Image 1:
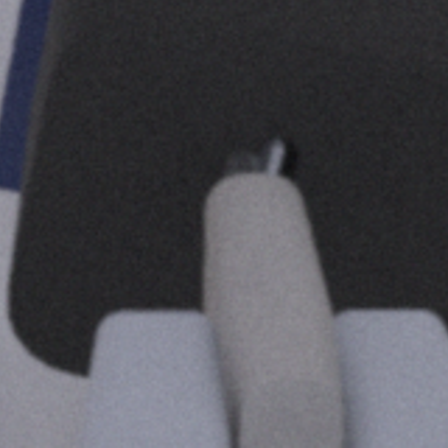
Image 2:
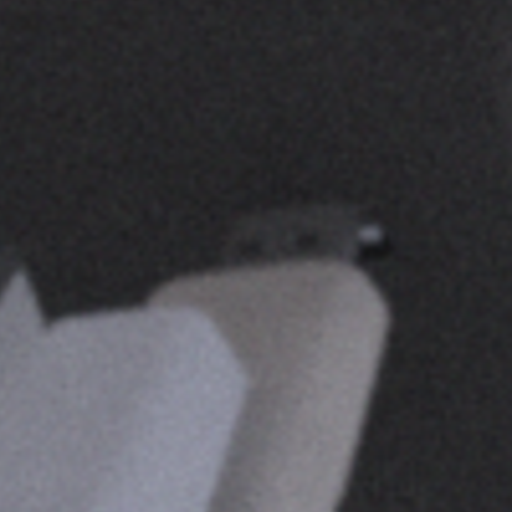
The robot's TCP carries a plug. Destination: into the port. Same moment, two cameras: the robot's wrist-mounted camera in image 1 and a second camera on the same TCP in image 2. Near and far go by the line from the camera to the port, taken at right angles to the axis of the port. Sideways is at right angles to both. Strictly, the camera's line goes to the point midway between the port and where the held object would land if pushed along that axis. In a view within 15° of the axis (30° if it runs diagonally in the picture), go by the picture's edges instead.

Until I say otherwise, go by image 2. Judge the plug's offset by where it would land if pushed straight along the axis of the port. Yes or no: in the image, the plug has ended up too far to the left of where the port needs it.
Yes

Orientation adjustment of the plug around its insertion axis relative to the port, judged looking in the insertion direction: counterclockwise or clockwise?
clockwise

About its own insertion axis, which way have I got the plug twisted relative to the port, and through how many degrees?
Counterclockwise, through 11.5 degrees.

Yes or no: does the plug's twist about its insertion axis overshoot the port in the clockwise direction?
No

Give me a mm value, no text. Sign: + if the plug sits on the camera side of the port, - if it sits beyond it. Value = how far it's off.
1.5

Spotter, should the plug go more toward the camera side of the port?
No
